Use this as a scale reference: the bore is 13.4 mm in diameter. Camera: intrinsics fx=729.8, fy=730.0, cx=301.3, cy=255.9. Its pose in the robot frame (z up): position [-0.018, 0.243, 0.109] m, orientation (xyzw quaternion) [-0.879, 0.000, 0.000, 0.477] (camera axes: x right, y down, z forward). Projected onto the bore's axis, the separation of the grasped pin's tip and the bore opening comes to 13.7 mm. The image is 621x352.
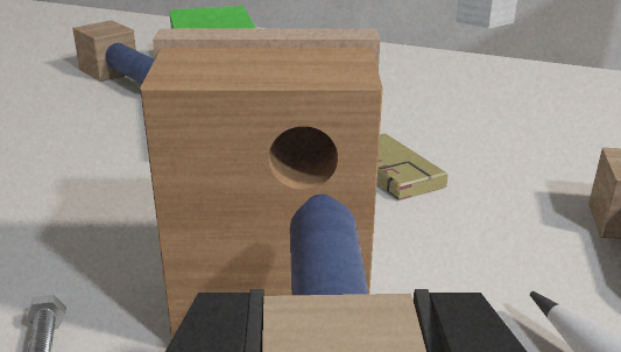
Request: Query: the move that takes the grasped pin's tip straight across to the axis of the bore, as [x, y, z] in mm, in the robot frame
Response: [-3.1, 0.0, 3.3]

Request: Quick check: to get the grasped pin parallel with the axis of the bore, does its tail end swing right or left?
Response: Left

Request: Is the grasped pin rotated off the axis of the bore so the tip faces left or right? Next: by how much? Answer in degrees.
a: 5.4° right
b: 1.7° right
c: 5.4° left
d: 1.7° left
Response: d

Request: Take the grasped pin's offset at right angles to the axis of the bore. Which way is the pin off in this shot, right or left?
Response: It's off to the right.

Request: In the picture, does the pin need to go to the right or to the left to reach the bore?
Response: It needs to go to the left.

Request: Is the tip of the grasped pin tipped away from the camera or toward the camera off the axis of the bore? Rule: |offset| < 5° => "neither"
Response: neither

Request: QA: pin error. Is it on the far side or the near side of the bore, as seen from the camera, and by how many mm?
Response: Far side, 3.4 mm

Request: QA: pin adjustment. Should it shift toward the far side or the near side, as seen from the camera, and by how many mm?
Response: Near side, 3.4 mm

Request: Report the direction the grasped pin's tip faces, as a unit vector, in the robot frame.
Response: [-0.03, 1.00, 0.01]

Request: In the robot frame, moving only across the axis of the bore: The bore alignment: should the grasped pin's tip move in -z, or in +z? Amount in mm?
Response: 3.3 mm +z
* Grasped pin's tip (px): [320, 208]
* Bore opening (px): [303, 158]
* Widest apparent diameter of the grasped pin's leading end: 33 px
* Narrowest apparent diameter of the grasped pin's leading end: 29 px
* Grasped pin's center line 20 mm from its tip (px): [327, 272]
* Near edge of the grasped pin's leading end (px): [320, 194]
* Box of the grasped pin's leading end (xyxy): [304, 194, 337, 222]
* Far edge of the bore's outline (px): [304, 189]
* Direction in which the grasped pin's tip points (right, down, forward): [-0.03, -0.55, 0.83]
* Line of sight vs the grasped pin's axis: 29.9°
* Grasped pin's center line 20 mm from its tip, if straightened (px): [323, 271]
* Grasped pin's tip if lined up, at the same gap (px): [303, 192]
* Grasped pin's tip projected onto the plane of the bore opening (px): [319, 174]
